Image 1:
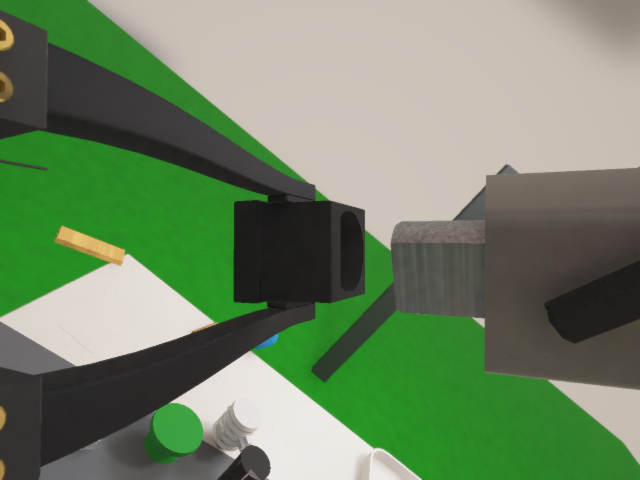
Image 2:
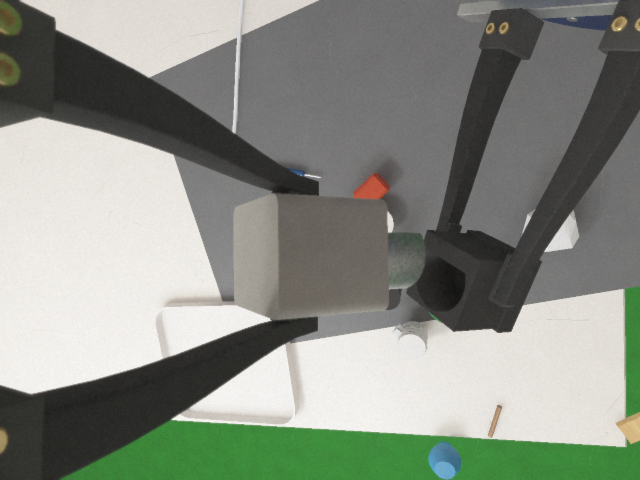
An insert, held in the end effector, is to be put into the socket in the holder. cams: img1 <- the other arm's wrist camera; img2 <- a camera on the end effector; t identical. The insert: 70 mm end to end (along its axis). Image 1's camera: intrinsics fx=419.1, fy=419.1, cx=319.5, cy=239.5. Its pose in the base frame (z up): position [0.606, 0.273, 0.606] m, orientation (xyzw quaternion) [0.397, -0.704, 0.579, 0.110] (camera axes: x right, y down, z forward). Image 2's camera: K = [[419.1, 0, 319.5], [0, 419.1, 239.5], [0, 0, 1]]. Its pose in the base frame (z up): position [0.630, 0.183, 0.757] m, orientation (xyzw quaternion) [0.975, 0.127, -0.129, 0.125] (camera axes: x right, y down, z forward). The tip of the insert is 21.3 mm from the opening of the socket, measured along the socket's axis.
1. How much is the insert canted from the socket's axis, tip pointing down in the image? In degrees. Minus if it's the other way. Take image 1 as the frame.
-1
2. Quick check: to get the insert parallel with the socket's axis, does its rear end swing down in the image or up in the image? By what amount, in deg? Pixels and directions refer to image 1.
up, 1°
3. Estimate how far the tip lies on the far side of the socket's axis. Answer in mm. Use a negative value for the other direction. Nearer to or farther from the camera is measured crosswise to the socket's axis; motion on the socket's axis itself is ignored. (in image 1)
-9.4
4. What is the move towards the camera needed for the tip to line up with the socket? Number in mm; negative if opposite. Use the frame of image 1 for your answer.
-9.4
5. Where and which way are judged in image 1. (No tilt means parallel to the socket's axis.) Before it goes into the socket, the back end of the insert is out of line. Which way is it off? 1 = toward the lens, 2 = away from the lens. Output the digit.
2
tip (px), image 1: (398, 266)
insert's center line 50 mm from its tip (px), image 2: (301, 255)
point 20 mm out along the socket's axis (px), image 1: (401, 251)
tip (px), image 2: (403, 253)
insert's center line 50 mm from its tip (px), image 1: (567, 271)
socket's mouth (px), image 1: (349, 251)
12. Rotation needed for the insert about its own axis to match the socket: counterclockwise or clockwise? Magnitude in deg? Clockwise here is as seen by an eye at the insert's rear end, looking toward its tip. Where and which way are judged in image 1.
clockwise, 24°
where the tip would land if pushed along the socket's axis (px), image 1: (340, 265)
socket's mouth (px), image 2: (439, 278)
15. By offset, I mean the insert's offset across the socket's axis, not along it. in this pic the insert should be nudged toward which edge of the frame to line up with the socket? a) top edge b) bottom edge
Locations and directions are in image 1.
a
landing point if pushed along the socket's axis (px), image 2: (438, 255)
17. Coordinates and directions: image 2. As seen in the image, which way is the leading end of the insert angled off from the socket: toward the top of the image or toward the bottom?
top
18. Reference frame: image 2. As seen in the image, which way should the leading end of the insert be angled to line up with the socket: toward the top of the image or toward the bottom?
bottom
